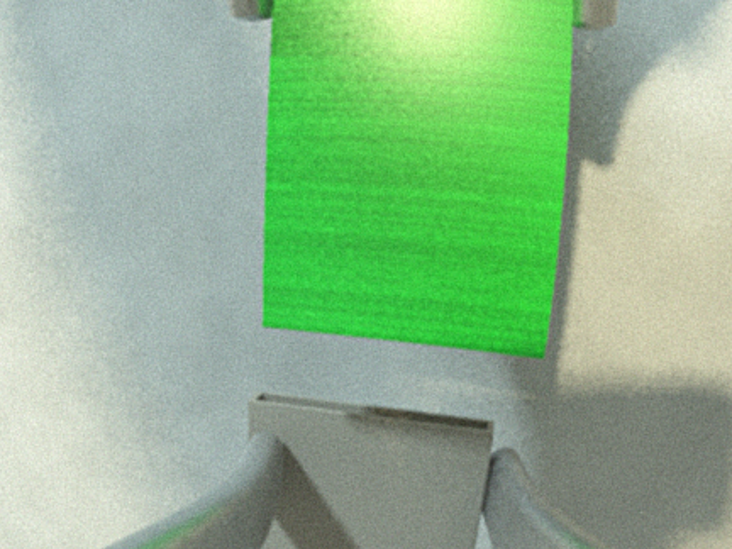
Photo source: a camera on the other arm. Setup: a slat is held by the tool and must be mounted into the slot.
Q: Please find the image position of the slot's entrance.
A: [369, 410]
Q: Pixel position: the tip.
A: [400, 339]
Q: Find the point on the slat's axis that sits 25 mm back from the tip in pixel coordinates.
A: [410, 193]
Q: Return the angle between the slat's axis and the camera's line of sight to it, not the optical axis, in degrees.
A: 76°
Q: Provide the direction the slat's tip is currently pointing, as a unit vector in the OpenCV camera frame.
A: [-0.04, 0.94, 0.34]
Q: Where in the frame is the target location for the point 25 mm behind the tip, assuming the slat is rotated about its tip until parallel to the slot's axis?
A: [410, 193]
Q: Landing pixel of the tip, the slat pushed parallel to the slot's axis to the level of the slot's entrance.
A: [391, 447]
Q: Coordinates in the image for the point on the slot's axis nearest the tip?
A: [375, 315]
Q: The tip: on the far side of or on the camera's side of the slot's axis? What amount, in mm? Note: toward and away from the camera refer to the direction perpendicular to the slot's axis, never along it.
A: Camera's side, 18 mm
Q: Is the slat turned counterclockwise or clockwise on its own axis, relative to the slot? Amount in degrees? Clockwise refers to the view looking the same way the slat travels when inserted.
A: Clockwise, 1°
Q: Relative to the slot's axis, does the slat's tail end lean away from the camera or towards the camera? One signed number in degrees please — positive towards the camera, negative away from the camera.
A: 0
